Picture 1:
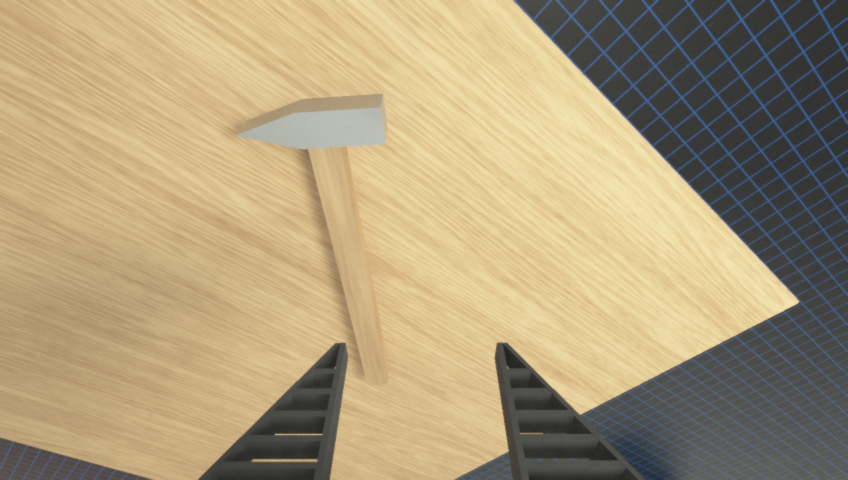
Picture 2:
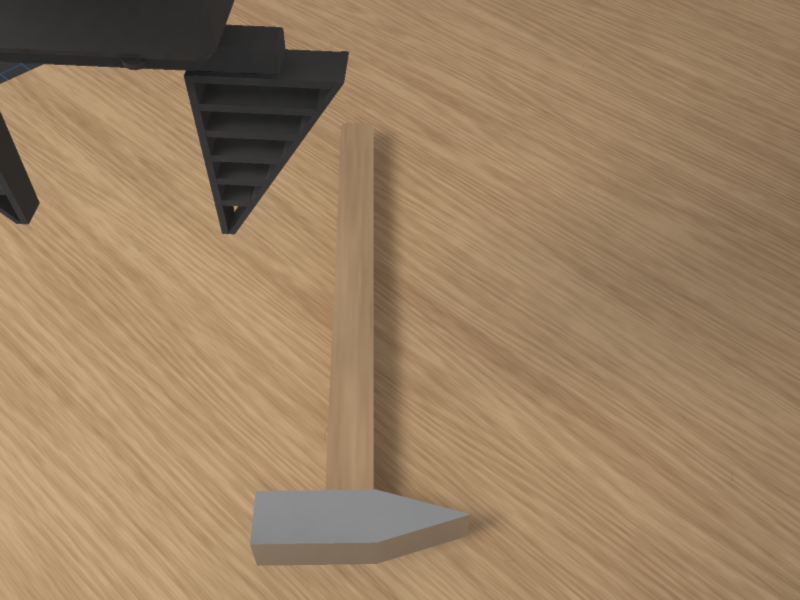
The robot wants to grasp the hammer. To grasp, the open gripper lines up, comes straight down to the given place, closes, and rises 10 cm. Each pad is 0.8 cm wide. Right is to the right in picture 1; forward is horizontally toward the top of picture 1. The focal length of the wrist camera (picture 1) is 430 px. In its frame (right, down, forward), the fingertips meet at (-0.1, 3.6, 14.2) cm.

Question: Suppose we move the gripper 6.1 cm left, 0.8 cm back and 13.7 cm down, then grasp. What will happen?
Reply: It's held firmly, and lifts cleanly.

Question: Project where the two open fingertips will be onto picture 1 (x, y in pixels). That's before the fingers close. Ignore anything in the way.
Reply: (276, 169) and (359, 169)
